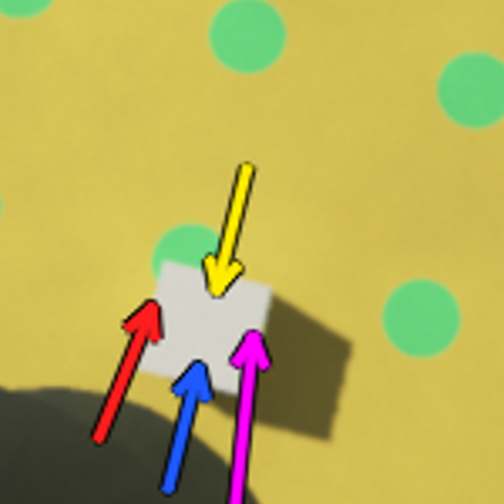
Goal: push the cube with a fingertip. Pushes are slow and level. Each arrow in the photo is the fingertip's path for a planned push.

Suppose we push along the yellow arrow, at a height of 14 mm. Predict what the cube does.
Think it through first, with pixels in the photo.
The push goes from (247, 167) to (216, 289).
In the photo, it goes mostly down.
The center of mass is at (208, 328).
The push's line passes through the center of mass.
Pushing down, through the center of mass, slides it with almost no turn.
Answer: It slides along with almost no turn.
